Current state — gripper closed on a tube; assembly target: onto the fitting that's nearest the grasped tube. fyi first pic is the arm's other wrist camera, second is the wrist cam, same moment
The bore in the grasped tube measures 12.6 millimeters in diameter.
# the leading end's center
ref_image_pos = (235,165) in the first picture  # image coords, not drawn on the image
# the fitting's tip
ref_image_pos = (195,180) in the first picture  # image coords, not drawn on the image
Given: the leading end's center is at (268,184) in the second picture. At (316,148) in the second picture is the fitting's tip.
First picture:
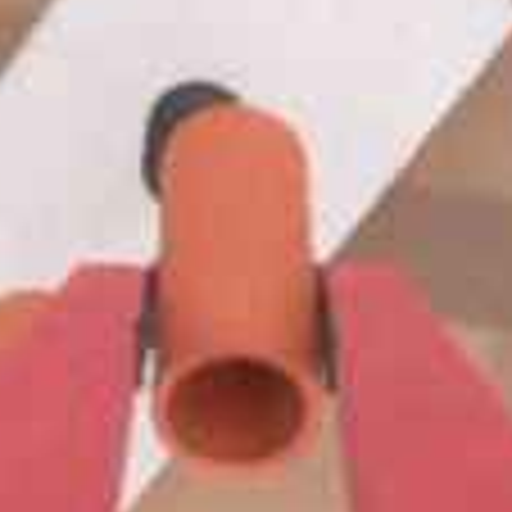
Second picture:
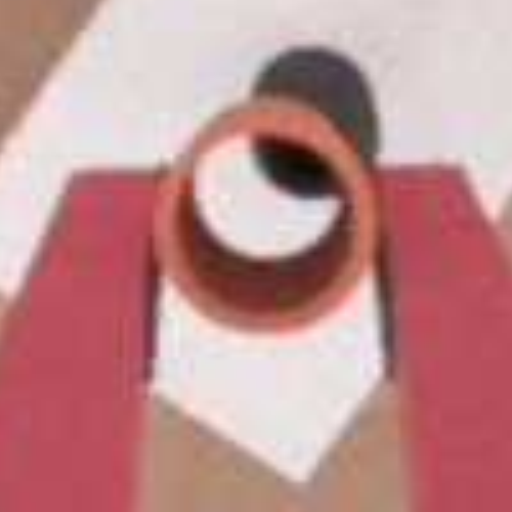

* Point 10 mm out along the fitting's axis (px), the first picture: (193,216)
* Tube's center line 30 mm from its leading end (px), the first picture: (236,342)
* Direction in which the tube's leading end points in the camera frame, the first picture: [-0.03, -0.57, 0.82]
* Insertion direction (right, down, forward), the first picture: [-0.02, -0.40, 0.92]
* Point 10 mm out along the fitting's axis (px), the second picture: (319,178)
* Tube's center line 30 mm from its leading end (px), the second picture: (266,212)
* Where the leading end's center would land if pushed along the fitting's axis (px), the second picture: (268,177)
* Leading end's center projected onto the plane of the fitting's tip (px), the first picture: (235,157)
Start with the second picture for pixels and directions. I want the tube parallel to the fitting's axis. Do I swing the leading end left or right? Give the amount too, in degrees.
Left, 0.7 deg
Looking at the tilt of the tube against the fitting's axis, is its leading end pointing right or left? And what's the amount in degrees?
Right, 0.7 deg
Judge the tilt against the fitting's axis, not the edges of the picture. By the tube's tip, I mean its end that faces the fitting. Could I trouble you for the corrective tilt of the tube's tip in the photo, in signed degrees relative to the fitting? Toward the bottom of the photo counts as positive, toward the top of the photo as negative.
-11.5°
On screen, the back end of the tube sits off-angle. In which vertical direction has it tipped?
Up
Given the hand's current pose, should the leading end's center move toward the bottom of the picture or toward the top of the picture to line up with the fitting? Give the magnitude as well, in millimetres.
Up, 2.7 mm
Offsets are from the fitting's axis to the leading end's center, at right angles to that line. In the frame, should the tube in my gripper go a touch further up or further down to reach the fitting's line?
up
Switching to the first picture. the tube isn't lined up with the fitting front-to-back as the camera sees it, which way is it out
forward, toward the camera
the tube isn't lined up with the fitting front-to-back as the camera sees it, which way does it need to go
back, away from the camera
